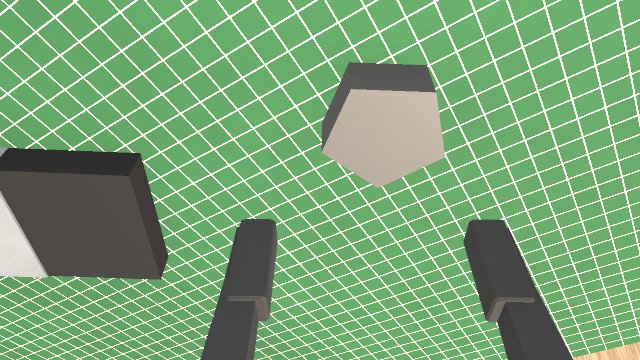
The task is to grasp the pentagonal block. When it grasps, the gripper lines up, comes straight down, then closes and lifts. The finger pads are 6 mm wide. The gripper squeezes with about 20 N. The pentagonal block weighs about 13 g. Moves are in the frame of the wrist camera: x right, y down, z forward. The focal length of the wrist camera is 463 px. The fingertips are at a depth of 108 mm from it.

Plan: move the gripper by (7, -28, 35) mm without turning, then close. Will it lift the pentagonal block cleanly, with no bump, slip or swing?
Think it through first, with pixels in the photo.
Open fingertips: (310, 127) and (452, 126)
Their height above the table: 6 mm
Way in: clear.
The fingers overlap it by 10 mm from their tips.
Width at the pads: 36 mm
Once gripped, the pads press on it about 10° from head-on.
Weight: about 13 g
Center of mass: (383, 123), 3 mm horizontally from the middle of where it's gripped
The pads can hold that.
Answer: Yes
